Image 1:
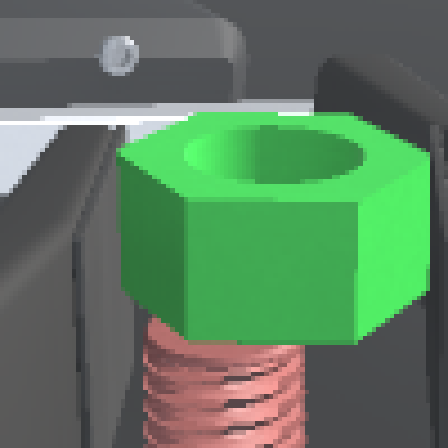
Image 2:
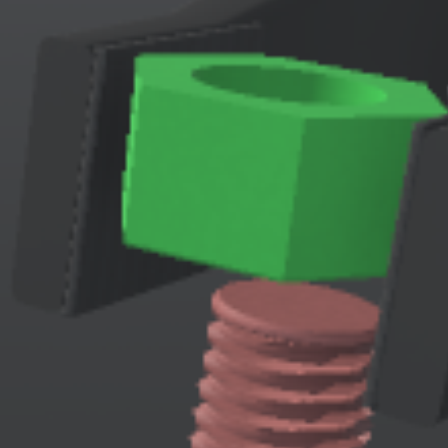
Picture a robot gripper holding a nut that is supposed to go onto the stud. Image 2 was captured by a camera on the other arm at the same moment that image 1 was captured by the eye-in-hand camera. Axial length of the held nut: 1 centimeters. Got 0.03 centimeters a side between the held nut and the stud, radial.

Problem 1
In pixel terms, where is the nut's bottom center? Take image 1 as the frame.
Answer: [272, 290]

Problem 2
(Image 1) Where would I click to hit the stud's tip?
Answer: [223, 326]

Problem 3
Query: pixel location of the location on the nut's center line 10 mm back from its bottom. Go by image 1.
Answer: [274, 156]

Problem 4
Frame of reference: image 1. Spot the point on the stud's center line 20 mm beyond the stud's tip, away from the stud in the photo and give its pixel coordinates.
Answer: [217, 58]

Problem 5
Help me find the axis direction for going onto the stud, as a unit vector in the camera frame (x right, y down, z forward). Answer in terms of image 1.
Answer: [0.00, 0.95, 0.30]

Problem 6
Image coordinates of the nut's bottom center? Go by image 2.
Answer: [268, 239]

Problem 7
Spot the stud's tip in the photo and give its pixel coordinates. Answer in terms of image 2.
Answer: [301, 305]

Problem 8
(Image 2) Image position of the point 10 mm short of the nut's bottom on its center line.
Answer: [288, 87]

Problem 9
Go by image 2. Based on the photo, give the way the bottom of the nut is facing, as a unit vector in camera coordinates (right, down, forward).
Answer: [-0.10, 0.94, 0.33]

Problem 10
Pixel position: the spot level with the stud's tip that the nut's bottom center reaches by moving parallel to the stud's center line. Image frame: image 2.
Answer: [260, 287]

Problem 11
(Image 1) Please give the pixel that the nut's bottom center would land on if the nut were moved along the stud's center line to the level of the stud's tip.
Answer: [272, 333]

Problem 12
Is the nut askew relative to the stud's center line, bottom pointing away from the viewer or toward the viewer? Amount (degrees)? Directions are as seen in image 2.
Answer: 1° toward

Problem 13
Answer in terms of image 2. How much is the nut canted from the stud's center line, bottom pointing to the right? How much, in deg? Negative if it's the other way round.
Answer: +2

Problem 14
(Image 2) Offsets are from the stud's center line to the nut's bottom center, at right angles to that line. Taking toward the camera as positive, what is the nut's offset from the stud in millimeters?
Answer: -3 mm

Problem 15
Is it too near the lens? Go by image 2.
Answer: No
